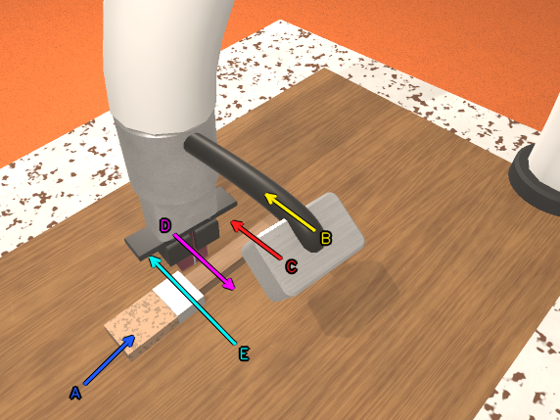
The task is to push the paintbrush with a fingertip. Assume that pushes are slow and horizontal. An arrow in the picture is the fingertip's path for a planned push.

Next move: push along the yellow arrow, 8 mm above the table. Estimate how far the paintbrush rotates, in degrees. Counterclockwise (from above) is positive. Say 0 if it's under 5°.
21
